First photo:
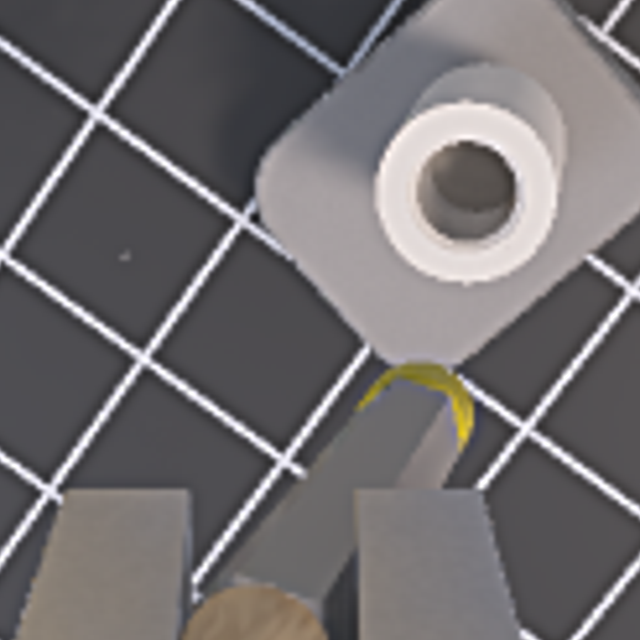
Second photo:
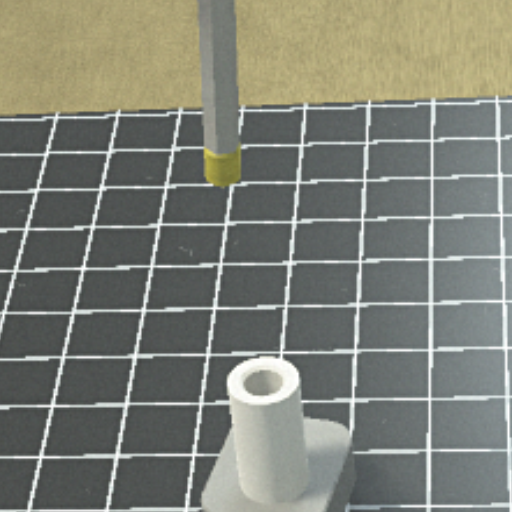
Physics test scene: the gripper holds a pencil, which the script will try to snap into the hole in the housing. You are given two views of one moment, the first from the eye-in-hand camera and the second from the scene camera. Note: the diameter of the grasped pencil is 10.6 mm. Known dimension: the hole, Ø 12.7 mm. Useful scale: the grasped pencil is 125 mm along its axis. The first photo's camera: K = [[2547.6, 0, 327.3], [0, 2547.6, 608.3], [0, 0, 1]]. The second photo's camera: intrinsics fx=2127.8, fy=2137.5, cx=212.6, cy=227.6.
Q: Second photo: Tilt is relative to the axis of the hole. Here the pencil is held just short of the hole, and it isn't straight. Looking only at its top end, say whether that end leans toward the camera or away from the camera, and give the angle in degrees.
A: Toward the camera, 4.9°

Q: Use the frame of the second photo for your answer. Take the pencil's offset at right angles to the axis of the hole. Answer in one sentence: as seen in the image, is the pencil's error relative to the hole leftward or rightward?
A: Its error is leftward.

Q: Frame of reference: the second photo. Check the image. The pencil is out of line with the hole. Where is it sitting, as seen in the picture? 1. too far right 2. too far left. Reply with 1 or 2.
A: 2

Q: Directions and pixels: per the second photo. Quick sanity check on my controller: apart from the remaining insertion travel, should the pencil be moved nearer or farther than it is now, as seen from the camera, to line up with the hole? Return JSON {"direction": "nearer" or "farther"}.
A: {"direction": "nearer"}

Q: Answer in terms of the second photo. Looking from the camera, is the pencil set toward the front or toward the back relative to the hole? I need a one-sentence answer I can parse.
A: It is set toward the back.

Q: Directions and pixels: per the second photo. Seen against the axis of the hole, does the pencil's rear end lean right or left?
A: right

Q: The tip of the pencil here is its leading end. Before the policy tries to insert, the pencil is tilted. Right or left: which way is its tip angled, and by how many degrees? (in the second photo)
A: Left, 3.6 degrees
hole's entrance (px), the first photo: (466, 193)
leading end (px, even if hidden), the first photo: (421, 412)
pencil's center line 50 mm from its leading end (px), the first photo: (361, 500)
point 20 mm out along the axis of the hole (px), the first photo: (455, 221)
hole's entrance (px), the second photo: (263, 380)
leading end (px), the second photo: (223, 177)
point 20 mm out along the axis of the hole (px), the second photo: (257, 330)
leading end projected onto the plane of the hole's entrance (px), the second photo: (245, 363)
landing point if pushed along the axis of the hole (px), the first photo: (466, 274)

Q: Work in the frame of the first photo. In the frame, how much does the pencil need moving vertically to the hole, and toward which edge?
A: 10.2 mm, toward the top edge

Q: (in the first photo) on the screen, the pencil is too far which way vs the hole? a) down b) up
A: a
